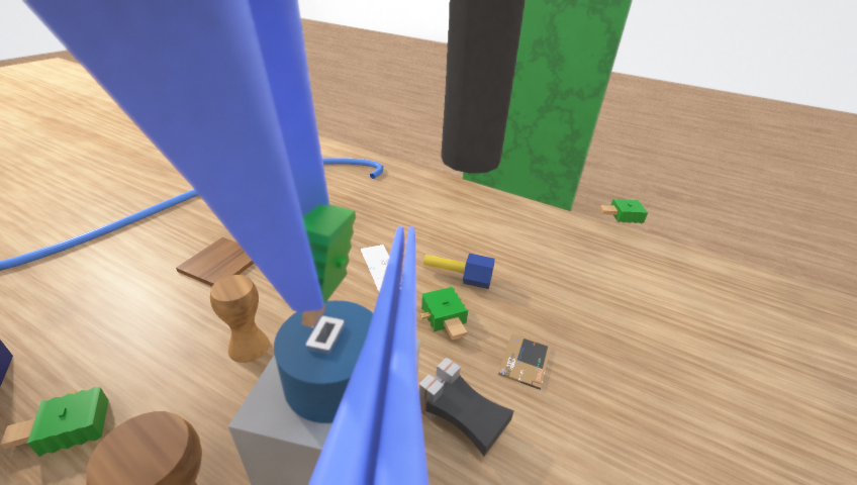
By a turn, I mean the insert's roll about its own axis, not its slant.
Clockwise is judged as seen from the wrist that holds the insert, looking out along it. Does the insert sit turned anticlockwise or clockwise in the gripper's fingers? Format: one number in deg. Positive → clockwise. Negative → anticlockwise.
17
